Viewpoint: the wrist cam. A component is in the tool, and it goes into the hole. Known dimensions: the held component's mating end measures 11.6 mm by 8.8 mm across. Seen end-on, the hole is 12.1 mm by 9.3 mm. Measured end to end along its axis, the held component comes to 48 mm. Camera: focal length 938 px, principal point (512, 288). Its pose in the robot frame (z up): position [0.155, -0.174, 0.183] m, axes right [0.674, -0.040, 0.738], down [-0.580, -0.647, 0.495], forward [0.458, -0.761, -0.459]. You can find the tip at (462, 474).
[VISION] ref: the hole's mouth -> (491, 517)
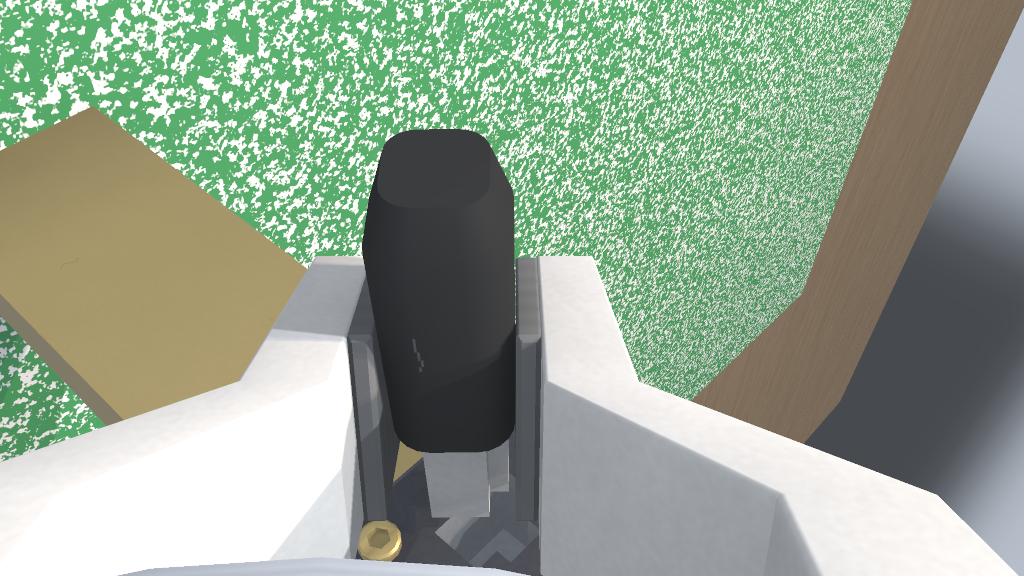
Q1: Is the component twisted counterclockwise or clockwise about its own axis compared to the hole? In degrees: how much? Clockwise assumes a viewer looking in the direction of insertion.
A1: counterclockwise, 42°
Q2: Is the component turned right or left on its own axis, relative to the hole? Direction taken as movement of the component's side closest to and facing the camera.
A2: right
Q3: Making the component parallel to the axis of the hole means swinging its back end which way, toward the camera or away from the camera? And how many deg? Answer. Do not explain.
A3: away, 1°
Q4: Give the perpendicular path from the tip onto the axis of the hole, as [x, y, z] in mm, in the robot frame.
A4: [0.0, 0.0, 4.5]
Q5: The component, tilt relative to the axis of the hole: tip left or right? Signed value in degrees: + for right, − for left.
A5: 1
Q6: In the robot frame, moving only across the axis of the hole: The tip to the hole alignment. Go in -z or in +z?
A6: +z
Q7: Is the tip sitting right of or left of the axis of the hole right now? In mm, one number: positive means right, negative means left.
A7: -3
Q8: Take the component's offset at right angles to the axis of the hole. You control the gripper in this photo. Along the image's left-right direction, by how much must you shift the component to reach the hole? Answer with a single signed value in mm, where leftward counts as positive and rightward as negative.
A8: -3 mm
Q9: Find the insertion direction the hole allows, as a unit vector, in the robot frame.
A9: [-0.07, -1.00, 0.00]
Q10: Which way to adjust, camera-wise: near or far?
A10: Near.
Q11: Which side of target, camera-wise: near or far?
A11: Far.
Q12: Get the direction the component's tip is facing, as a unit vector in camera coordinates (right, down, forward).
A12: [0.01, 0.67, 0.74]
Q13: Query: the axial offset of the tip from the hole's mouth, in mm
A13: 5 mm
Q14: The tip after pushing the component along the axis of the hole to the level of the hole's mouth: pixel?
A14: (463, 494)
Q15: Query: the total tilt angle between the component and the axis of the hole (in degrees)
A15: 2°
